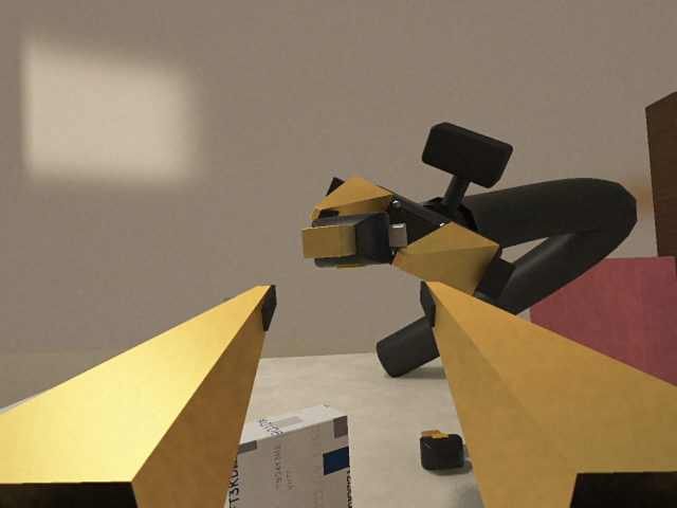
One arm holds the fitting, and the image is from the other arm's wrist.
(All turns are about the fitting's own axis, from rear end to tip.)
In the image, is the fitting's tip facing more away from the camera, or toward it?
Toward
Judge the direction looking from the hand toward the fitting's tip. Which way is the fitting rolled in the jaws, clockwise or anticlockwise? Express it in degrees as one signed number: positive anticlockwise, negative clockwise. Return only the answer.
-31
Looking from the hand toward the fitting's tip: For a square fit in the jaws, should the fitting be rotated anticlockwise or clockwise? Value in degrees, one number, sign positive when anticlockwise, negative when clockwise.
+31
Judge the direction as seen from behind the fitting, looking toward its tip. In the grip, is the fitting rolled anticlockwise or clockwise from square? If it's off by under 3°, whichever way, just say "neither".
Clockwise
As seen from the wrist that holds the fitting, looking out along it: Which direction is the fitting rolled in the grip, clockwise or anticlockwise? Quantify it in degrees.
31° clockwise
